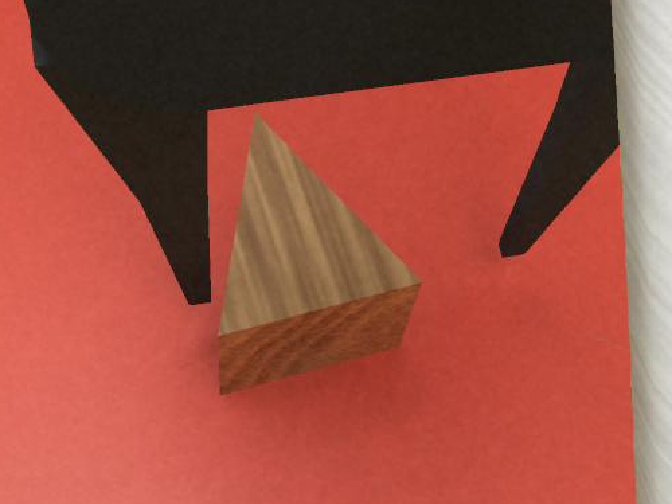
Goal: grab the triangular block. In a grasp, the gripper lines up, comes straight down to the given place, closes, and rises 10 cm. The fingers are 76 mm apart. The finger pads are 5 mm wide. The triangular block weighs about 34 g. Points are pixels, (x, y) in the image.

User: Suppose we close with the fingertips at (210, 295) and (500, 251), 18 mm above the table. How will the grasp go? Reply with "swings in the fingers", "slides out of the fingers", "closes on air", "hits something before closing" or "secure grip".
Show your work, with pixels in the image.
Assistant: Way in: clear.
The fingers overlap it by 24 mm from their tips.
Width at the pads: 36 mm
Once gripped, the pads press on it about 25° from head-on.
Weight: about 34 g
Center of mass: (294, 276), 1 mm horizontally from the middle of where it's gripped
The pads can hold that.
Answer: secure grip
